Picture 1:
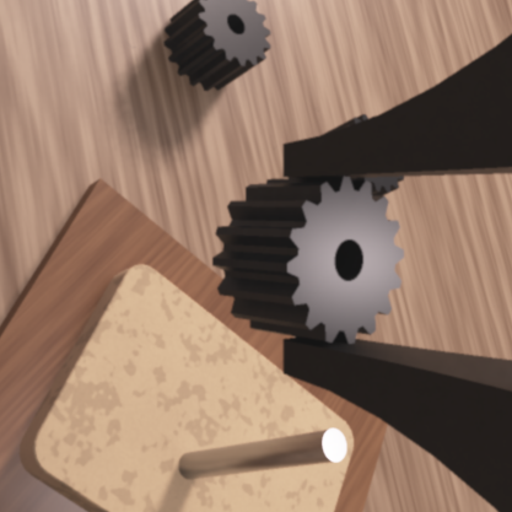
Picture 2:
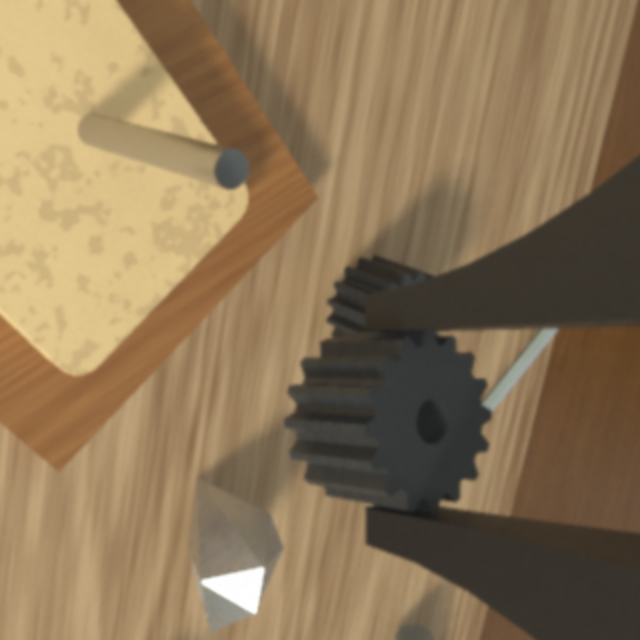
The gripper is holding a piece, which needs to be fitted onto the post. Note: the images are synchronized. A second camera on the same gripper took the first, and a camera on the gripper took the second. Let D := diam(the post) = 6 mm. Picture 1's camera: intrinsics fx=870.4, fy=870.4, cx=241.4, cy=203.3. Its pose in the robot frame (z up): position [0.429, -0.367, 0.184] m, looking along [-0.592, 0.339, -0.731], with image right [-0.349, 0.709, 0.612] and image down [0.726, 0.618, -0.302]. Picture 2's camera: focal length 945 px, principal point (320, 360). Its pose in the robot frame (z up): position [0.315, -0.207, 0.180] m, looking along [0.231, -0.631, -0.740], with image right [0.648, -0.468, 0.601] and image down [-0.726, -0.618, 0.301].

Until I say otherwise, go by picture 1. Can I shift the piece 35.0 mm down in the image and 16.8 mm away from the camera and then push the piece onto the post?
Not yet. Tilt the piece's rear end 17.5 deg up in the image, pivoting on its leading end. Then make that move, and guide it straight on.
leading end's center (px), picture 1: (272, 255)
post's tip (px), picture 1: (334, 445)
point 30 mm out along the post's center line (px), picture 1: (462, 426)
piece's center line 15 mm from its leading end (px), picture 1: (336, 259)
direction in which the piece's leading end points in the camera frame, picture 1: [-0.64, 0.00, 0.77]
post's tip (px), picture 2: (231, 169)
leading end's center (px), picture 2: (349, 415)
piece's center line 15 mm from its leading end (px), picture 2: (418, 420)
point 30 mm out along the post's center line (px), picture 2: (361, 206)
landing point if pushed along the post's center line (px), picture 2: (294, 385)
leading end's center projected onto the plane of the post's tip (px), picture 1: (220, 276)
